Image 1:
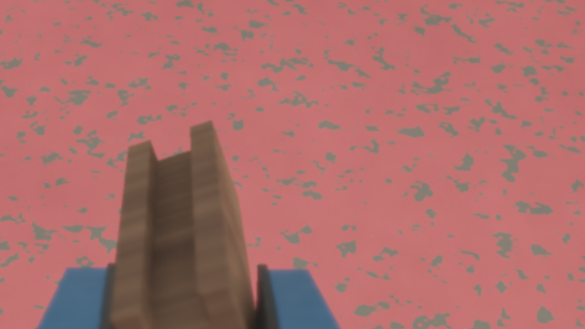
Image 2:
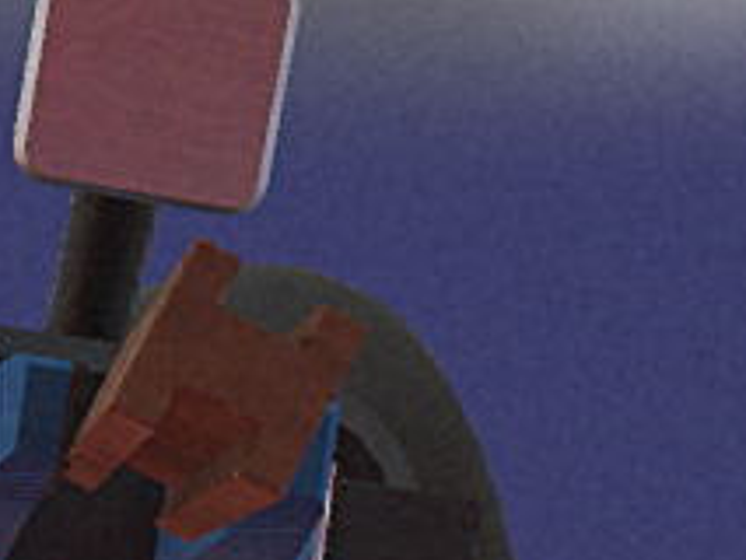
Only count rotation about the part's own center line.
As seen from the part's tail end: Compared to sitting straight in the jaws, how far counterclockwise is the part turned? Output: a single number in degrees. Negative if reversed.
+19
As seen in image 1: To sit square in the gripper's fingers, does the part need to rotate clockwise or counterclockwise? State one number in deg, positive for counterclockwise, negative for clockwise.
-19
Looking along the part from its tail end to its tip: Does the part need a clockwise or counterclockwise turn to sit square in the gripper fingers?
clockwise
